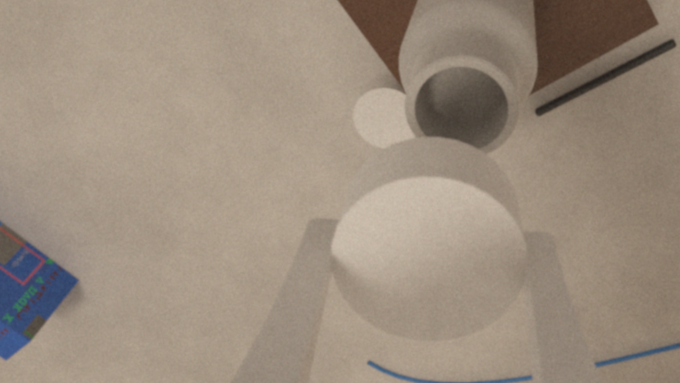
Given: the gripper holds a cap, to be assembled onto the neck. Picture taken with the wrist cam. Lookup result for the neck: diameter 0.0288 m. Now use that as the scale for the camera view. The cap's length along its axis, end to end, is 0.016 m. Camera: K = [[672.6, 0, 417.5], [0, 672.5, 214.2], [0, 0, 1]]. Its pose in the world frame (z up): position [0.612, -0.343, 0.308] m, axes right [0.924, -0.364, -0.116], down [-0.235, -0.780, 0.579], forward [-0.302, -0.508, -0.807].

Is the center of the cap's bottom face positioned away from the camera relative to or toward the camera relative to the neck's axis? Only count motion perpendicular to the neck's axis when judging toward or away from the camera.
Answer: Toward
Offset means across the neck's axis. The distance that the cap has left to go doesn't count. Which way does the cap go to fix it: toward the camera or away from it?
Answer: Away from the camera, 2 mm.
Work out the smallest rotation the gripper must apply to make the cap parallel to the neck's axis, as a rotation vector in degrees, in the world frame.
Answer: [4, -6, 0]
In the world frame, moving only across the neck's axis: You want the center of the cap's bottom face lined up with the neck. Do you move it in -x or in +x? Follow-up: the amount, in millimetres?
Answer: +x, 2 mm
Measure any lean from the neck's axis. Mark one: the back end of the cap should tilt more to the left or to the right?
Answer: left
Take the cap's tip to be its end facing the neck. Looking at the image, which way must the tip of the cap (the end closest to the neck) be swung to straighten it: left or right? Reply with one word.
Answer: right
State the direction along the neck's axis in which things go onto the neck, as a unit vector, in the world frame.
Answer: [0.00, 0.00, -1.00]
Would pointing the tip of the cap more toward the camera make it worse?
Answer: No
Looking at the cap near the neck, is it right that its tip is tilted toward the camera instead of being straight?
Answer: No
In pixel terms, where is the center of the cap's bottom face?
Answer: [431, 216]
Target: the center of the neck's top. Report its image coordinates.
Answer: [461, 110]
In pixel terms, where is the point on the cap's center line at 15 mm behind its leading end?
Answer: [428, 260]
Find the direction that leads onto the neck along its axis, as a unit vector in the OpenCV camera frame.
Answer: [0.12, -0.58, 0.81]
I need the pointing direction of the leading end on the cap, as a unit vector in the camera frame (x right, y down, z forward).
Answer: [0.05, -0.49, 0.87]
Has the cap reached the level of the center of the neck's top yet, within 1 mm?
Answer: No
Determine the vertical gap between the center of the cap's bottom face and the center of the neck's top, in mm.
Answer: 49 mm
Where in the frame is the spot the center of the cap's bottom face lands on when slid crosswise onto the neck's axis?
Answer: [444, 225]
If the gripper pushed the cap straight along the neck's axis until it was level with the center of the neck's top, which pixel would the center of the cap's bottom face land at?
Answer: [450, 103]
